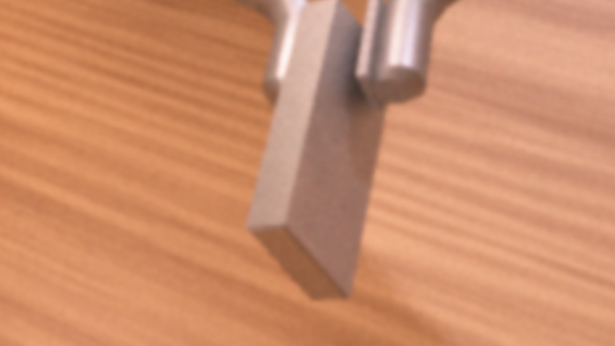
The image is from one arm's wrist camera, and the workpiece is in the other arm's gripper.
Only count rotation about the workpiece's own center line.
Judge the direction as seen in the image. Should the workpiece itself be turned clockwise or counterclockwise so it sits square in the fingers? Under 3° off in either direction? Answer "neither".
Clockwise
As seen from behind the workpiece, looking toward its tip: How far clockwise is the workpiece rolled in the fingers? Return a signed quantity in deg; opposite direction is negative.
+9
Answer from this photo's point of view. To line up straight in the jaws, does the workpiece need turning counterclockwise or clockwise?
Clockwise
